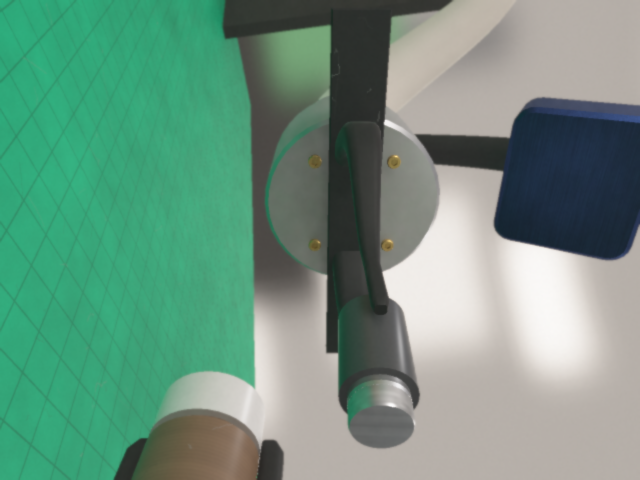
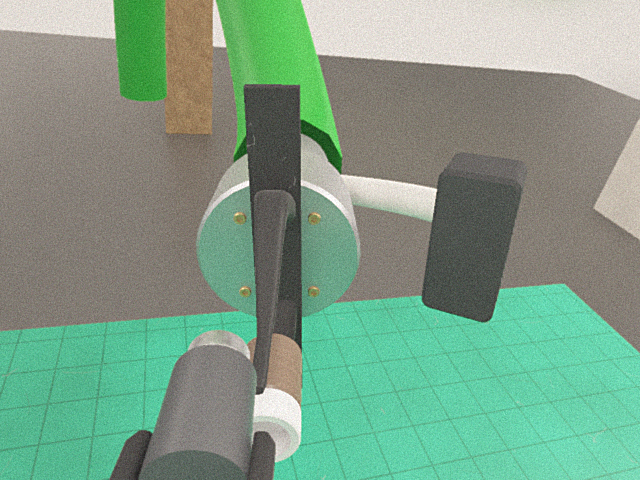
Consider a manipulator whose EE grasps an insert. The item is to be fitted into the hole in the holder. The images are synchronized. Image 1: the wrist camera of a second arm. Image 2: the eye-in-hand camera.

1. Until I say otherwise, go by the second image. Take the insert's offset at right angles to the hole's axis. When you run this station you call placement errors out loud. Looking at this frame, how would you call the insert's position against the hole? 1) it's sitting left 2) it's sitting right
1

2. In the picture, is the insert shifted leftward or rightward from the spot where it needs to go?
It's shifted leftward.

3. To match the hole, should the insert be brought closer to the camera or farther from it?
Farther

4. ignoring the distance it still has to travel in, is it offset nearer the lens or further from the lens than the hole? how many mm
nearer the lens, 27.4 mm

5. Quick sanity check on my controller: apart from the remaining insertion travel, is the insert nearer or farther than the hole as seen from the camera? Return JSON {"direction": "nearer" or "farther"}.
{"direction": "nearer"}

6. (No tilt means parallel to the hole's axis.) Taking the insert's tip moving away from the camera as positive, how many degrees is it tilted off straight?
2°

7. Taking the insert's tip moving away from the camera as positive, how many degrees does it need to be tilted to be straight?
-2°

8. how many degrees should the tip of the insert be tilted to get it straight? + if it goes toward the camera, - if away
+2°

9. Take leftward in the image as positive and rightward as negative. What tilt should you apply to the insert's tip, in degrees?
-2°
